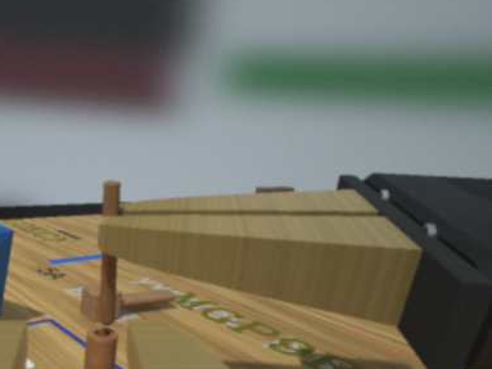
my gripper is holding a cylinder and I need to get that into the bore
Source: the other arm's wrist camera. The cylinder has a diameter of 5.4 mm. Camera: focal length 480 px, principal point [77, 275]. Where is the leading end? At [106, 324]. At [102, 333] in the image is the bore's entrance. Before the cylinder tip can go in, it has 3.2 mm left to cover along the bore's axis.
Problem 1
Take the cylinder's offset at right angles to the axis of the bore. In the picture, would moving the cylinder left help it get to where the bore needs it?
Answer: Yes
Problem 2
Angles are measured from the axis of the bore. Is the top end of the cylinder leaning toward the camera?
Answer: Yes
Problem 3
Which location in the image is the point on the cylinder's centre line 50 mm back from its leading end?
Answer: [111, 188]
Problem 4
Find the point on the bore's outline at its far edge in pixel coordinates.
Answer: [102, 329]
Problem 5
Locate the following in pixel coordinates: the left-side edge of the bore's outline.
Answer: [94, 332]
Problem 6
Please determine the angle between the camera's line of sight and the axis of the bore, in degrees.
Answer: 66 degrees
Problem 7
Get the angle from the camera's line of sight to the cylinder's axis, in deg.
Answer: 59 degrees
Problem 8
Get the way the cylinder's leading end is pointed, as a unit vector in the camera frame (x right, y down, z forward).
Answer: [0.00, 0.91, 0.42]
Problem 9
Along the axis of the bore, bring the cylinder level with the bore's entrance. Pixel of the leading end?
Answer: [106, 332]
